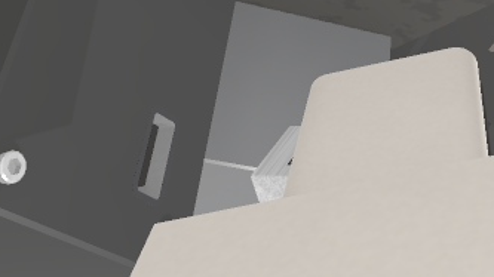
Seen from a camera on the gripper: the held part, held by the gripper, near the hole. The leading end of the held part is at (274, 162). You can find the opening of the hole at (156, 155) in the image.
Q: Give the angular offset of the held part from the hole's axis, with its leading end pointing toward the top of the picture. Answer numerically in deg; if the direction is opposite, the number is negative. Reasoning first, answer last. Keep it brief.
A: Leading end at (274, 162)
10 mm back along its center line: (334, 163)
If it were straight, that would be at (332, 152)
The difference has a component of 11.0 px toward the bottom of the picture
At about 7.43 px/mm, that's 11.0 / 7.43 = 1.5 mm
Its rear end leans asin(1.5 / 10) = 9° that way, so its leading end points toward the top of the picture
Final answer: 9
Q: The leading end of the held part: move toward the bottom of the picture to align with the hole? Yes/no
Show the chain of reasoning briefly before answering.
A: Leading end at (274, 162), hole at (156, 155)
Gap along the axis ≈ 23.2 mm
Pushed straight in, it lands at (150, 184)
Its miss has a component of 27.2 px toward the bottom of the picture
Scale that way ≈ 6.66 px/mm
Offset = 27.2 / 6.66 = 4.1 mm
Final answer: no
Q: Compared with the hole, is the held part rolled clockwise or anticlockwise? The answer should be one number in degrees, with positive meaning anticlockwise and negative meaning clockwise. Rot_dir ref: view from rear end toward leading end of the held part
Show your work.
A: Across its leading end, its midline runs from (269, 149) to (278, 175)
Matched to the hole, that would run from (266, 157) to (281, 168)
So it's rolled about 34° clockwise
Final answer: -34
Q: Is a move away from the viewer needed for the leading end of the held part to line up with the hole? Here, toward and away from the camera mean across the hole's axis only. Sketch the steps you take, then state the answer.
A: Leading end at (274, 162), hole at (156, 155)
Gap along the axis ≈ 23.2 mm
Pushed straight in, it lands at (150, 184)
Its miss has a component of 8.8 px toward the viewer
Scale that way ≈ 4.53 px/mm
Offset = 8.8 / 4.53 = 1.9 mm
Final answer: yes
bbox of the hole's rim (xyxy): [136, 111, 175, 200]
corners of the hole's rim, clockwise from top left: (155, 111), (175, 123), (158, 200), (136, 189)
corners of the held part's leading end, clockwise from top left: (289, 125), (297, 150), (258, 203), (248, 175)
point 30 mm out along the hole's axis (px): (317, 125)
